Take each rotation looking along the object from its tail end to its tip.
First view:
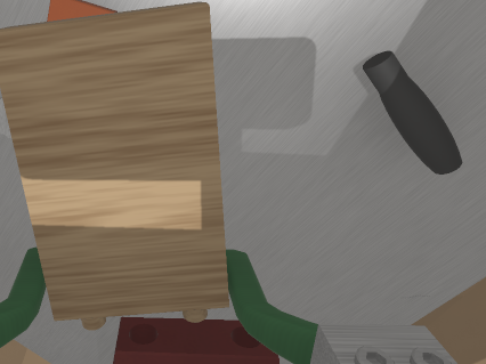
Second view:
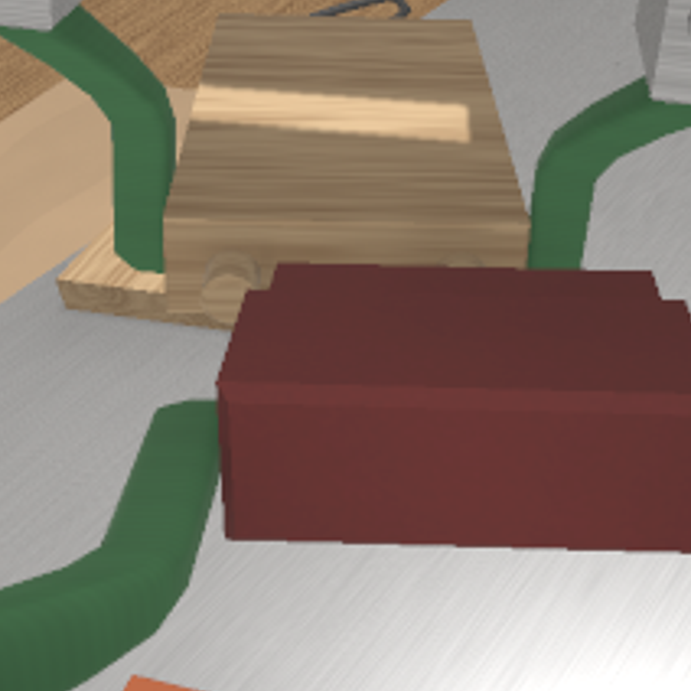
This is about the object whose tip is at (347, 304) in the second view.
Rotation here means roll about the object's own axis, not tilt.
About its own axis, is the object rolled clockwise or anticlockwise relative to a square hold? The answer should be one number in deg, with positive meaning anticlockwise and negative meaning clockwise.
-2.0
